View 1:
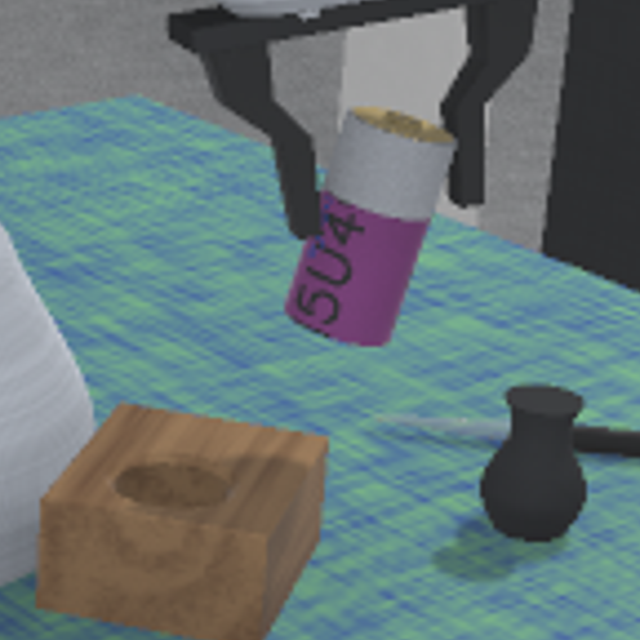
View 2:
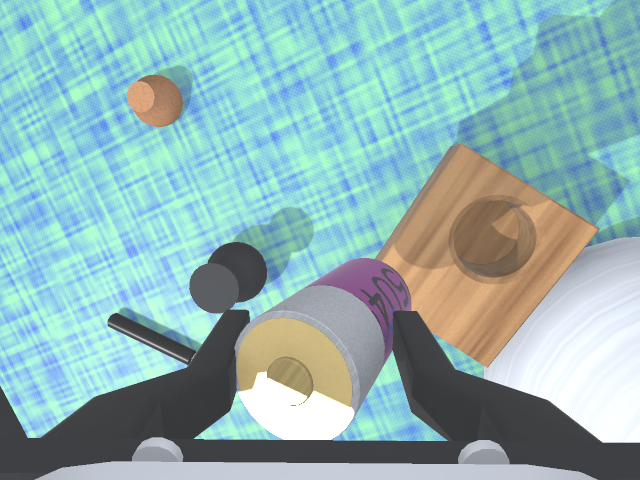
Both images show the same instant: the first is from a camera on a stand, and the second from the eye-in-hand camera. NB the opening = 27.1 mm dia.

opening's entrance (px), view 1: x=172, y=479
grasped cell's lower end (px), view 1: x=336, y=325
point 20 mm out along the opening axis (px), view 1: x=177, y=399
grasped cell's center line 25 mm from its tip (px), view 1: x=369, y=226
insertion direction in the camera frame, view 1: [-0.03, 0.92, 0.40]
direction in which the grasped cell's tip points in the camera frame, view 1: [-0.25, 0.90, 0.36]
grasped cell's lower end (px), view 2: x=367, y=301
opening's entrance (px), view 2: x=495, y=240
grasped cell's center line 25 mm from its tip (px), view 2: x=337, y=331
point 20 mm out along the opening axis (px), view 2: x=512, y=252
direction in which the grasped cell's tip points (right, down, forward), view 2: [0.38, -0.15, 0.91]
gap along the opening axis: 30.9 mm
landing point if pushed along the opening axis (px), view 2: x=371, y=274
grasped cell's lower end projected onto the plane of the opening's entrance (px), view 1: x=325, y=445
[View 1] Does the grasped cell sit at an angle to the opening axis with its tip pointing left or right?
left
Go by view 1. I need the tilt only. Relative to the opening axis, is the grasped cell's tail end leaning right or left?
right
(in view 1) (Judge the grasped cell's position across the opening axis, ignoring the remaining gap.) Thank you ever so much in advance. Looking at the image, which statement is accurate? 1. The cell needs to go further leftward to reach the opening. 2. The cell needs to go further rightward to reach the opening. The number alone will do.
1
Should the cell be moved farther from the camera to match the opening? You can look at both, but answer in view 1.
No
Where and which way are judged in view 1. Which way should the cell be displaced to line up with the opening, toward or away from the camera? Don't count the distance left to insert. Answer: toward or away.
toward
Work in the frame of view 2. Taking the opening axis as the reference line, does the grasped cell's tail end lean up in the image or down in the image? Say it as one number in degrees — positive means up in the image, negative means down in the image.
1
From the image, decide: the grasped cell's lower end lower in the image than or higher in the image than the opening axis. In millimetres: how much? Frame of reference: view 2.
lower, 13.6 mm
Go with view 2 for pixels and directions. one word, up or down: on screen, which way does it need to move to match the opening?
up
